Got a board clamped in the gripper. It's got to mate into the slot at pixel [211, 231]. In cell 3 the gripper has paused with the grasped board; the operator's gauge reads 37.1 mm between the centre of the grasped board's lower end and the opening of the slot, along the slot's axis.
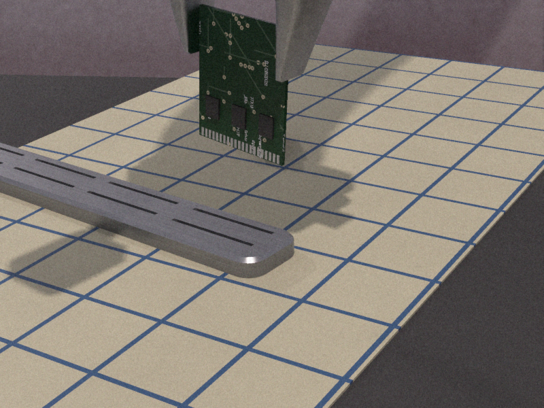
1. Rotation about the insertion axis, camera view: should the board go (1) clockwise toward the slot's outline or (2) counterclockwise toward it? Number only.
2

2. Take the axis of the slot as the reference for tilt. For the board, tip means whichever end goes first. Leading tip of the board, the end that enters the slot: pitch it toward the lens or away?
Toward the lens

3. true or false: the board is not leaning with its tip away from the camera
false

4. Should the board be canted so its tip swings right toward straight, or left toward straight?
Right

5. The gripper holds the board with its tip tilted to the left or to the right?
The tip is tilted to the left.

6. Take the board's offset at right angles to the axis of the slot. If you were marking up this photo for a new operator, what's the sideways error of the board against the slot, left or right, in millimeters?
Right, 14 mm

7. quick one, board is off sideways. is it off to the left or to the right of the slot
to the right

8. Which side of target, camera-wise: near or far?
Near.

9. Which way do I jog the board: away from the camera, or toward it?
away

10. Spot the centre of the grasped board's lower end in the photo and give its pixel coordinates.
(240, 149)

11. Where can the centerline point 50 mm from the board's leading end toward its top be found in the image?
(243, 26)

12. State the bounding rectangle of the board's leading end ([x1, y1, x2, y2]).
[199, 134, 283, 166]

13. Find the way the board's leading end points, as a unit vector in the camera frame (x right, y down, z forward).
[-0.03, 0.89, 0.45]

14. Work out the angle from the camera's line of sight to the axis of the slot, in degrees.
64.5°

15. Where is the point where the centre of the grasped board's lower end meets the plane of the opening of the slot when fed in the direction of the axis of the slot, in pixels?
(244, 233)

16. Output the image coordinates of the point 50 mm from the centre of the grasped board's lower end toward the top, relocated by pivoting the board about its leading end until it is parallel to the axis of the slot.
(234, 24)

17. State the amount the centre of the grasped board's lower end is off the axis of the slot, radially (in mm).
14 mm
